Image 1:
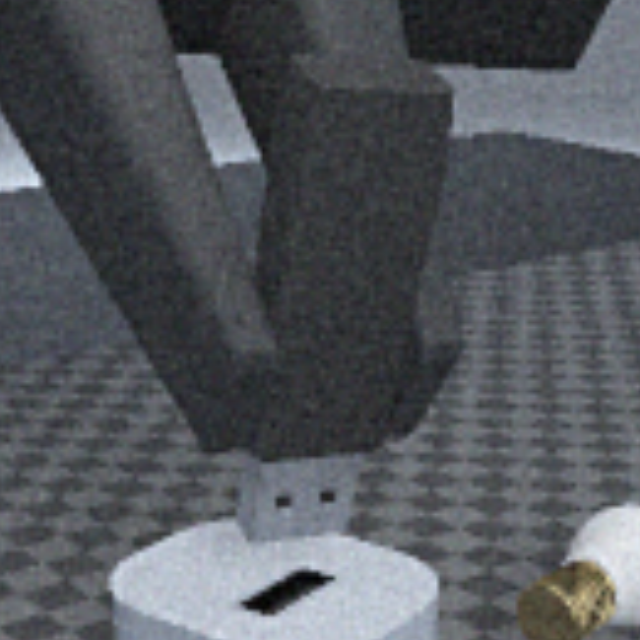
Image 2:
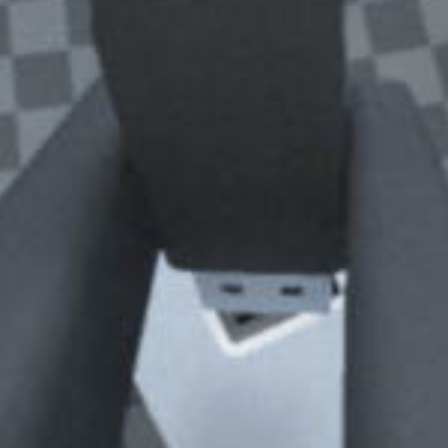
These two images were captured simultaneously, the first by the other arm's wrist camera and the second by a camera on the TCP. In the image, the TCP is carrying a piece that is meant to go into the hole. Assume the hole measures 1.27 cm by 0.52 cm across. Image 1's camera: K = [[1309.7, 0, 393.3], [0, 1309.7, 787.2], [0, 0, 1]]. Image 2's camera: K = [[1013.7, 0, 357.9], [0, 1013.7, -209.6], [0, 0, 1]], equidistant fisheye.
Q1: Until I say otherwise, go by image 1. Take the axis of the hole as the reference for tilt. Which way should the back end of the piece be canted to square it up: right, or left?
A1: It should be canted left.

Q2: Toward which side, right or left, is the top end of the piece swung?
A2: right

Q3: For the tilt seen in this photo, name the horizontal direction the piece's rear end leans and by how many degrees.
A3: Right, 10°

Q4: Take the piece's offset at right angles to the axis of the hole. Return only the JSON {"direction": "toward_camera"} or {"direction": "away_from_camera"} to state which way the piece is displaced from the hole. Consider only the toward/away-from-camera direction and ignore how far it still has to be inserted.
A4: {"direction": "away_from_camera"}

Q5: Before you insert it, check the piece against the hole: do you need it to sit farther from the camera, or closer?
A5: Closer

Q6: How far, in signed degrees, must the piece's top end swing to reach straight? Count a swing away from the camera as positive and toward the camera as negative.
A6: +14°

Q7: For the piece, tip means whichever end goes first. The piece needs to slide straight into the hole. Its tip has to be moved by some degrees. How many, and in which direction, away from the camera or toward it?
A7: 14 degrees, toward the camera.

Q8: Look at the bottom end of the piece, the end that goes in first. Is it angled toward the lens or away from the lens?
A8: away

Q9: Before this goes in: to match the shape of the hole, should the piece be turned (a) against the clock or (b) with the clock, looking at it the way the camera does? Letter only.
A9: a

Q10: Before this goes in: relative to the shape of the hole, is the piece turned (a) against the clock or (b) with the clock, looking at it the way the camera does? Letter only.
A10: b

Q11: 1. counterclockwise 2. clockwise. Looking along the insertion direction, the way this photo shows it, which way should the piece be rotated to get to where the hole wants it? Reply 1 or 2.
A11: 1

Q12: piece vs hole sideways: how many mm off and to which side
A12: 1 mm, right

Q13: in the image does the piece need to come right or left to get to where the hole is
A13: left
